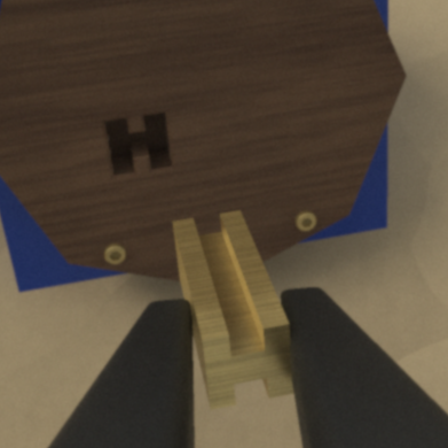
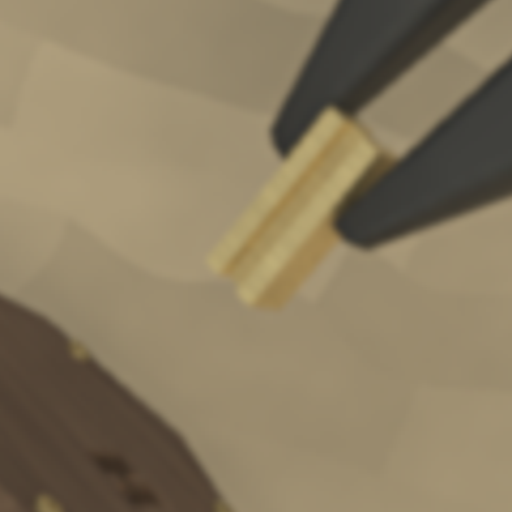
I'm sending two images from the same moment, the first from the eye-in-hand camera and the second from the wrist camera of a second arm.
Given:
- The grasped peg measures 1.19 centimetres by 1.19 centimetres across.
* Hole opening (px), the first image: (139, 145)
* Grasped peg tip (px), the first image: (209, 245)
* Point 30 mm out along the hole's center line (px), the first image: (152, 214)
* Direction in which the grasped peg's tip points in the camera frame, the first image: [-0.17, -0.38, 0.91]
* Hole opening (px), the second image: (127, 478)
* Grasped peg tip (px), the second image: (242, 286)
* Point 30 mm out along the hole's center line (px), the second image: (235, 355)
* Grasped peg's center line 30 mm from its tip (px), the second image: (354, 152)
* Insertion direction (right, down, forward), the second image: [-0.61, 0.70, 0.38]
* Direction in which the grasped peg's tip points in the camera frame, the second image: [-0.59, 0.70, 0.41]
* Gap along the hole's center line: 0.0386 m
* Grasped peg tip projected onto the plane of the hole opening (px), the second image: (105, 444)
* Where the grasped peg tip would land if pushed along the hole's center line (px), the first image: (181, 152)
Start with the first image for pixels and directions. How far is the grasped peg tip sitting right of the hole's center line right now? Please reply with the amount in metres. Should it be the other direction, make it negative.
0.0086
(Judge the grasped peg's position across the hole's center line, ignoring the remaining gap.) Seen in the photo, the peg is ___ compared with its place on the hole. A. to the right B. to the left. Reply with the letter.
A
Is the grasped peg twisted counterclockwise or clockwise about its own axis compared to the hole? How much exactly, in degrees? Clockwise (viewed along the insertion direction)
0°
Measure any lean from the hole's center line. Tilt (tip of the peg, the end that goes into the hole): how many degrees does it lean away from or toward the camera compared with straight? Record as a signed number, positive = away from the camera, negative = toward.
2°
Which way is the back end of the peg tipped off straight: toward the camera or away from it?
The back end is tipped toward the camera.
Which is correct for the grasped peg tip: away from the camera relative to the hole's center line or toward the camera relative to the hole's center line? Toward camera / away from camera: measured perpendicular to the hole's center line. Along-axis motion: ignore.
Away
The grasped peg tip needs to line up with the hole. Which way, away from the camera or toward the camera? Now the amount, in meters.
Toward, 0.0040 m
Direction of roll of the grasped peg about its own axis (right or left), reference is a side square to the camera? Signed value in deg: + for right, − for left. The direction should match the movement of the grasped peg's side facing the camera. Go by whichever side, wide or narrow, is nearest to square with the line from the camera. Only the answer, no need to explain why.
10
